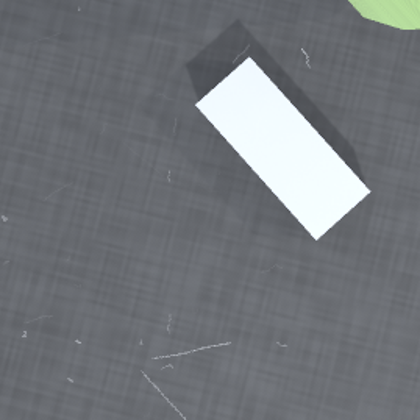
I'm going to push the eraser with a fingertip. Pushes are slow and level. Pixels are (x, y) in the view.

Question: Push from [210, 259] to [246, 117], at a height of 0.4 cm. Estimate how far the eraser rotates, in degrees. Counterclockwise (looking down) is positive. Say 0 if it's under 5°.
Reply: -29
